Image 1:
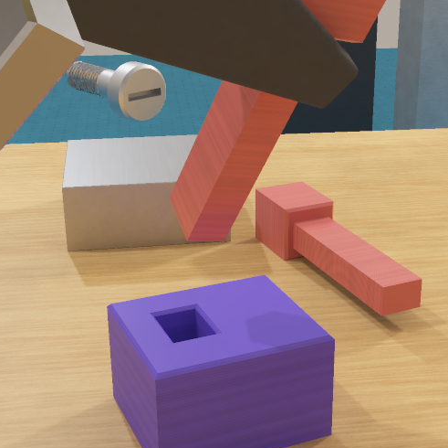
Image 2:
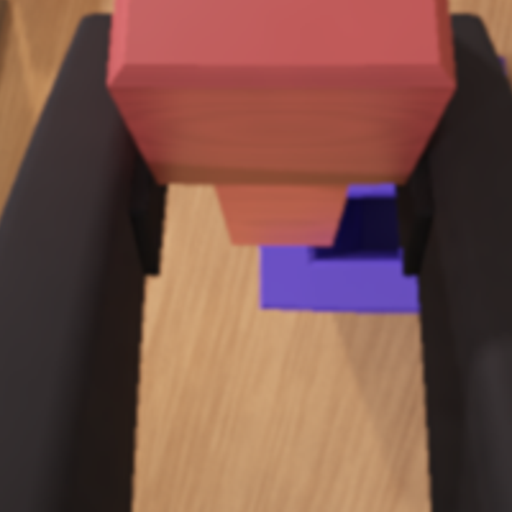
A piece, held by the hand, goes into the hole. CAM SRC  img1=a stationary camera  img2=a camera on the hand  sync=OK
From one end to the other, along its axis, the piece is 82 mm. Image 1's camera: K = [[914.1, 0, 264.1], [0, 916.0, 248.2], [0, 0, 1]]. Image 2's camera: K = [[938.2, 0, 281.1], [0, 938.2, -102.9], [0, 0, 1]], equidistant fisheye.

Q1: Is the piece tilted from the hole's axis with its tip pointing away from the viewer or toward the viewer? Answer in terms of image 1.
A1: away

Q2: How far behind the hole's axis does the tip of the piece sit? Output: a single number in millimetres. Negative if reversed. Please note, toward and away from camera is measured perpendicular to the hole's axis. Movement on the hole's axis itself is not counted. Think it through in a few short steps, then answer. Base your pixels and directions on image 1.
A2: Image 1: tip at (196,219), hole at (185,322)
Image 2: tip at (281,213), hole at (353,229)
Let g be the gap along the axis, d the offset away from image 1's camera, and s the offset to the right in image 1
s ≈ 3.4 mm
In image 1 it looks 23.1 mm out along the axis: 0.89 g + 0.46 d = 23.1
In image 2 it looks 9.5 mm out along the axis: 0.39 g + 0.83 d - 0.41 s = 9.5
Solving: g = 25.3 mm, d = 1.2 mm
Answer: 1.2

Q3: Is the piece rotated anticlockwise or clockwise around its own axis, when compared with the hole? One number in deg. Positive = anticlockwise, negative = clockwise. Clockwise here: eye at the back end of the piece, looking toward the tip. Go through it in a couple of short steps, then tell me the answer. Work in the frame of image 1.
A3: Across its tip, its midline runs from (177,219) to (214,219)
Matched to the hole, that would run from (177,218) to (214,220)
So it's rolled about 2° anticlockwise
Answer: 2

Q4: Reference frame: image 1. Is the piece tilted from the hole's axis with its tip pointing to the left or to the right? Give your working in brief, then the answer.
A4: Tip at (196,219)
30 mm back along its center line: (246,117)
If it were straight, that would be at (192,88)
The difference has a component of 51.4 px to the right
At about 4.77 px/mm, that's 51.4 / 4.77 = 10.8 mm
Its back end leans asin(10.8 / 30) = 21° that way, so its tip points to the left
Answer: left
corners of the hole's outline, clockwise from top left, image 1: (153,313), (195,305), (217,332), (174,341)
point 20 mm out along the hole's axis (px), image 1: (182,244)
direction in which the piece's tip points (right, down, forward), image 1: [-0.39, 0.68, 0.63]
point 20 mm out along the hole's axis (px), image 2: (299,236)
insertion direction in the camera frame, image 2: [0.45, 0.26, 0.85]
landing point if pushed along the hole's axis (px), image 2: (352,207)
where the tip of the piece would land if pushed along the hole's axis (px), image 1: (199,319)
